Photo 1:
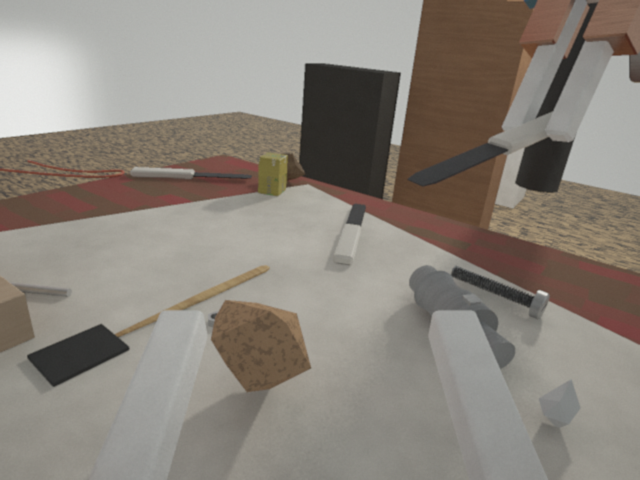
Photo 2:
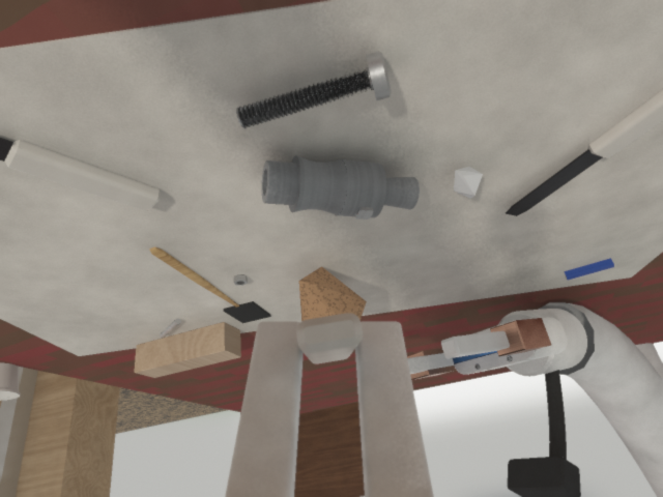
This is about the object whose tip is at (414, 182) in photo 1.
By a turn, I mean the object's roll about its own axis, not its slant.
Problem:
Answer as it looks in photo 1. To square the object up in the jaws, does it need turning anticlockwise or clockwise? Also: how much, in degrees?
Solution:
Anticlockwise, 9°
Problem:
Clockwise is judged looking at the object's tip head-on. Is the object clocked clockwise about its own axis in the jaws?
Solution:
Yes
